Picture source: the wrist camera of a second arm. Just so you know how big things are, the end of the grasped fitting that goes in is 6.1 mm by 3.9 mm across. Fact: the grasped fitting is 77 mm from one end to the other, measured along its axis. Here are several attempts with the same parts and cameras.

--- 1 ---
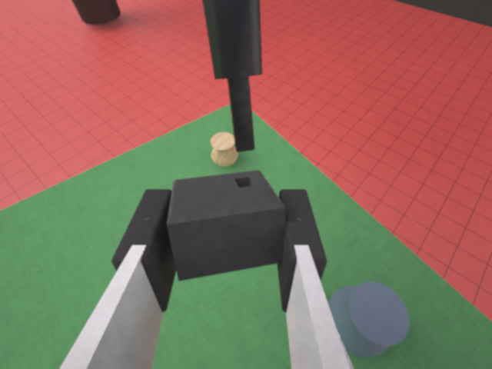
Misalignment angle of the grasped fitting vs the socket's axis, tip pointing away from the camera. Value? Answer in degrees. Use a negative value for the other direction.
0
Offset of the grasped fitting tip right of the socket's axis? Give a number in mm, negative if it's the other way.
0.4
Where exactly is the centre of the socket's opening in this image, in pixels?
[244, 181]

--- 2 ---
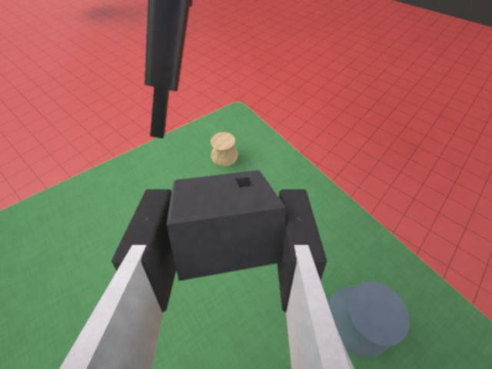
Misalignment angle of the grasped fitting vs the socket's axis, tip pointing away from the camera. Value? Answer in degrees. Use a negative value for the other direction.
0
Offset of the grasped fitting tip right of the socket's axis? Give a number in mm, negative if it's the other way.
-22.6
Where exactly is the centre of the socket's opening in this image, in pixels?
[244, 181]

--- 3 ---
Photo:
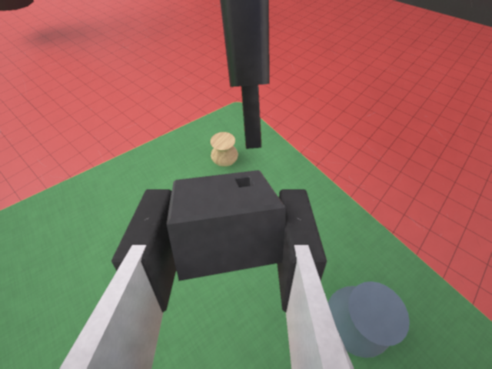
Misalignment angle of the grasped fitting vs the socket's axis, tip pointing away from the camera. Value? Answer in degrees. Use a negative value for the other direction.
-2
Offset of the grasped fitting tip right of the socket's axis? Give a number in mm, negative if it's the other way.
2.7
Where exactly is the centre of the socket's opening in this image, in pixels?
[244, 181]

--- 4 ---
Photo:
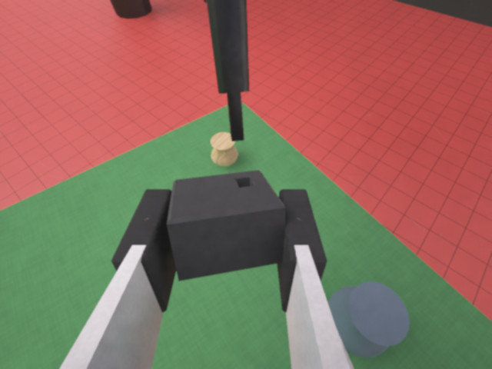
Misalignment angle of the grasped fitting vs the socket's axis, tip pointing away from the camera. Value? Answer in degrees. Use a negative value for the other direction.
1
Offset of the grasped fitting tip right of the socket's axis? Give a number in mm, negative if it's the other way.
-1.3
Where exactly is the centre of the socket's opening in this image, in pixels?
[244, 181]

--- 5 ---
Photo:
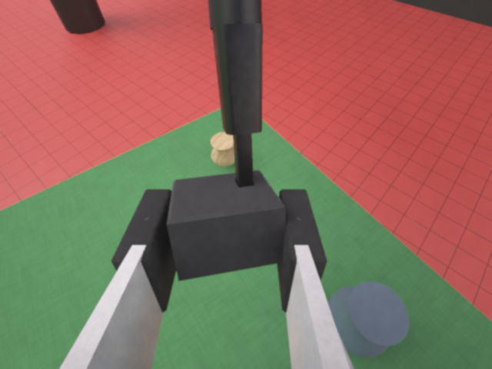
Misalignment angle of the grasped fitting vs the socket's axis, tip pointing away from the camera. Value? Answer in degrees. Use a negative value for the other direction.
0
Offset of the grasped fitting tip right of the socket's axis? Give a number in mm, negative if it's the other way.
0.0
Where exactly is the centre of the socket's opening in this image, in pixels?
[244, 181]

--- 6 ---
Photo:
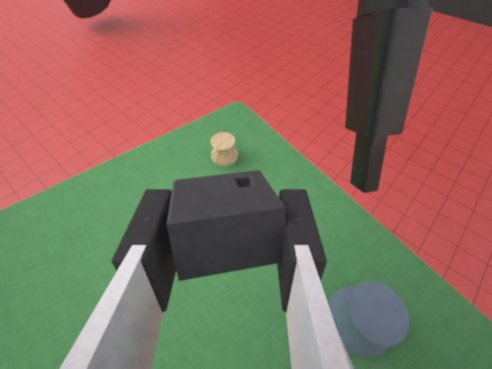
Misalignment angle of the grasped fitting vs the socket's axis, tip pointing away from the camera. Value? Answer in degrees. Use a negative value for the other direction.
1
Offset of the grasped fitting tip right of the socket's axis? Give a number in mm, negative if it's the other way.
29.8
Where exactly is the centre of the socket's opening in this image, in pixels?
[244, 181]

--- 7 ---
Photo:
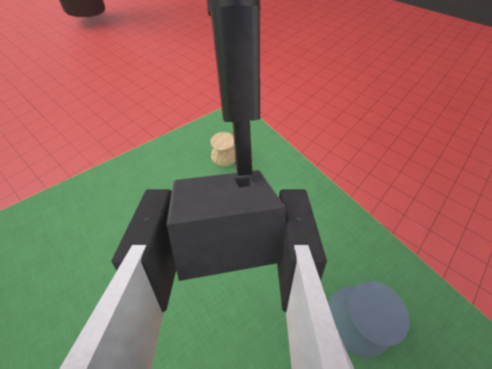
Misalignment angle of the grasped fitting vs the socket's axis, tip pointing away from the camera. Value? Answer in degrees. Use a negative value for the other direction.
-1
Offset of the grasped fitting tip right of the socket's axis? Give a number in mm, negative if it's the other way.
0.0
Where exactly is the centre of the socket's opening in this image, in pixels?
[244, 181]

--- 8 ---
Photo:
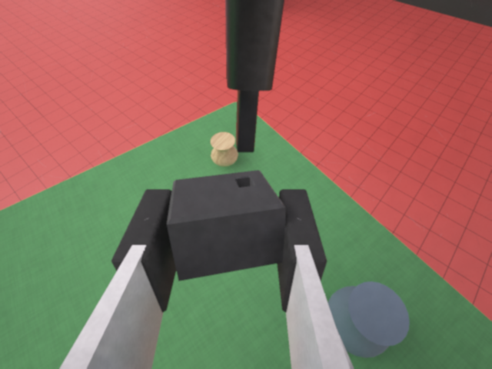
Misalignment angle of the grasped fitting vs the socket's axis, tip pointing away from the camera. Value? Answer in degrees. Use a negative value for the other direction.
10
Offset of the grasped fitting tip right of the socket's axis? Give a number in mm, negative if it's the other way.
0.5
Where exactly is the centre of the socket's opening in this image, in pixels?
[244, 181]
